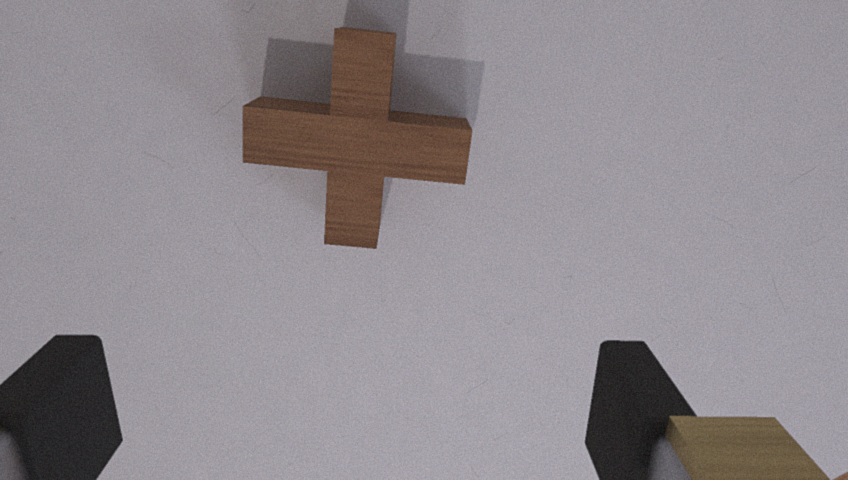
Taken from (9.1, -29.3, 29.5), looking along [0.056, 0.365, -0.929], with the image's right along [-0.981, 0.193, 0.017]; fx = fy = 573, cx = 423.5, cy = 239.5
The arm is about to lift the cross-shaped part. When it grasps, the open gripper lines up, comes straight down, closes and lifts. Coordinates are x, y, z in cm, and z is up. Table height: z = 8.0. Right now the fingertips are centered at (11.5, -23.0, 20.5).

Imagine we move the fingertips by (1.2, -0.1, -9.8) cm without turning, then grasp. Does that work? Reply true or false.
false

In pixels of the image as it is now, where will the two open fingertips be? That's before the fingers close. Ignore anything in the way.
(215, 220) and (474, 224)

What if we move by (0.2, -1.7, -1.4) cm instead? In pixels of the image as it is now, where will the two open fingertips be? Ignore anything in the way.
(108, 279) and (555, 285)

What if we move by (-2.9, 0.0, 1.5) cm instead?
(238, 417) and (791, 421)

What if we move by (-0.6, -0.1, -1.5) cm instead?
(175, 338) and (600, 342)
